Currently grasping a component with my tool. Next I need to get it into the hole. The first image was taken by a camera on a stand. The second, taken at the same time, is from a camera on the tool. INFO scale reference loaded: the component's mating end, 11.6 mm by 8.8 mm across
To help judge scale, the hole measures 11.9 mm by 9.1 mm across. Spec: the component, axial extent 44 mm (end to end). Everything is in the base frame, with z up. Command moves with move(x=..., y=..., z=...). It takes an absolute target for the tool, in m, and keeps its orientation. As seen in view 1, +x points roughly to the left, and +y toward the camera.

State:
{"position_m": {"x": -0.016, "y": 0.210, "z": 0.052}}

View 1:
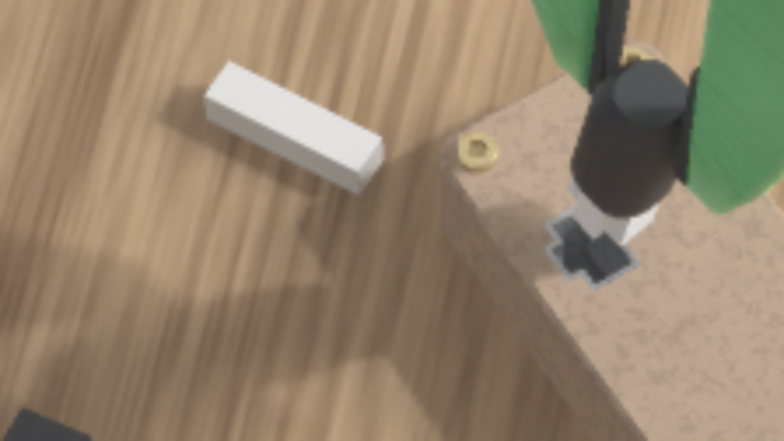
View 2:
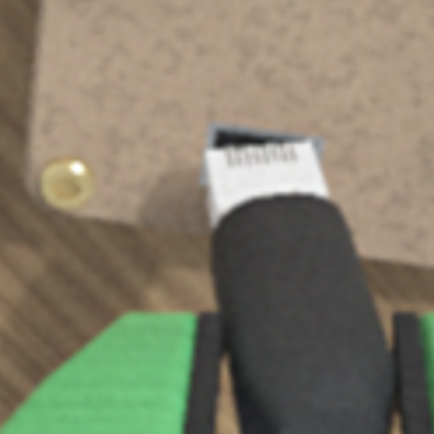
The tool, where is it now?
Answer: {"x": -0.016, "y": 0.210, "z": 0.052}

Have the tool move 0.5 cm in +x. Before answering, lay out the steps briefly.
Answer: Now at {"x": -0.016, "y": 0.210, "z": 0.052}
Move by {"x": 0.005, "y": 0.000, "z": 0.000}
x: -0.016 + 0.005 = -0.011
y: 0.210 + 0.000 = 0.210
z: 0.052 + 0.000 = 0.052
Answer: move(x=-0.011, y=0.210, z=0.052)

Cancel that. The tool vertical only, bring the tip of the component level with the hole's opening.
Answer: move(x=-0.016, y=0.210, z=0.044)
